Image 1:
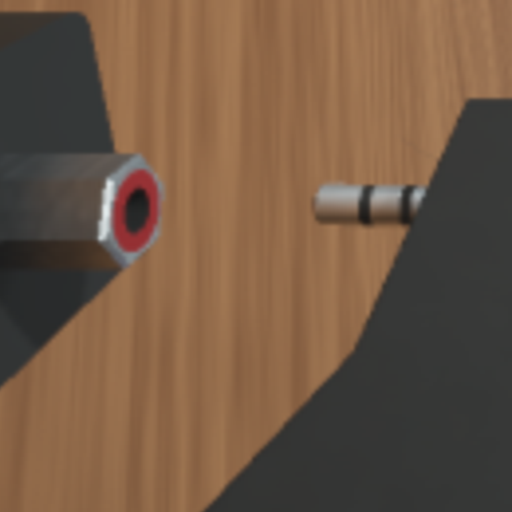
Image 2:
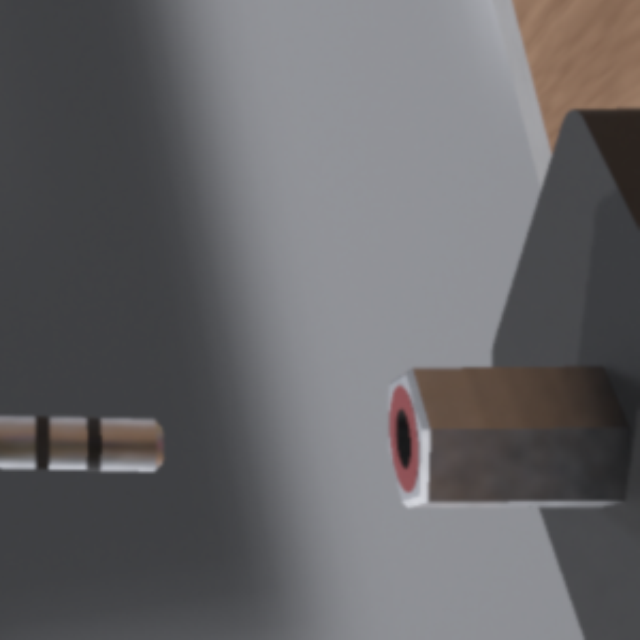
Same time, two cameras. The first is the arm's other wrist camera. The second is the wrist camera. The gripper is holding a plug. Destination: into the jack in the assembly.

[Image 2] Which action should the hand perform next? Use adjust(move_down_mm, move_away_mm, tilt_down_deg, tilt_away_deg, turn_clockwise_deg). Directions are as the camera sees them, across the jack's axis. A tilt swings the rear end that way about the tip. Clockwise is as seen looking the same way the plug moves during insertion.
adjust(-0.3, -0.4, 2, 1, 0)
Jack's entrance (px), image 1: (136, 210)
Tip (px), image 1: (317, 204)
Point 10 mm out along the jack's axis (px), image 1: (247, 210)
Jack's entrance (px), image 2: (404, 438)
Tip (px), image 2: (161, 445)
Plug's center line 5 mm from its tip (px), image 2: (88, 443)
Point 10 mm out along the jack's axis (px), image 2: (255, 439)
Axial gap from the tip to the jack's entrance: 16.3 mm
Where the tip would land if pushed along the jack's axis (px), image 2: (402, 443)
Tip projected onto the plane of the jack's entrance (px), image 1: (135, 205)
